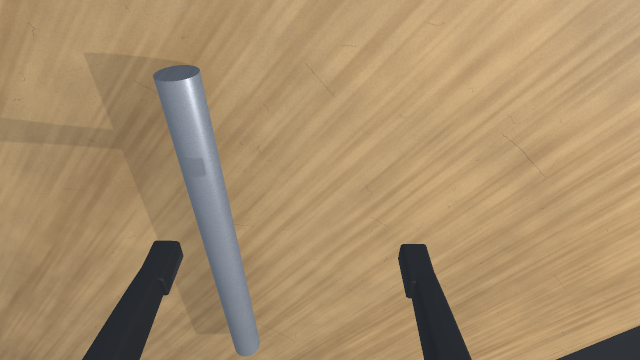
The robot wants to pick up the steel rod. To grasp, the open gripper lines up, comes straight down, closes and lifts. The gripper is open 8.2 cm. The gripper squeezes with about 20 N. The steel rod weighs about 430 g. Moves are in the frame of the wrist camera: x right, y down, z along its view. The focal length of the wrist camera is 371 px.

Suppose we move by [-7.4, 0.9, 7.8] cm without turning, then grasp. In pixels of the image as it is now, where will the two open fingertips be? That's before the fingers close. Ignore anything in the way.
[105, 239] and [245, 241]

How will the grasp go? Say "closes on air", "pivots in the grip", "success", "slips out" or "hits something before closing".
success

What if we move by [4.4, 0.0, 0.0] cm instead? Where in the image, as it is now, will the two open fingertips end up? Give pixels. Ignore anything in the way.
[297, 248] and [514, 251]

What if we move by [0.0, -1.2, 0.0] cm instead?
[182, 217] and [398, 220]
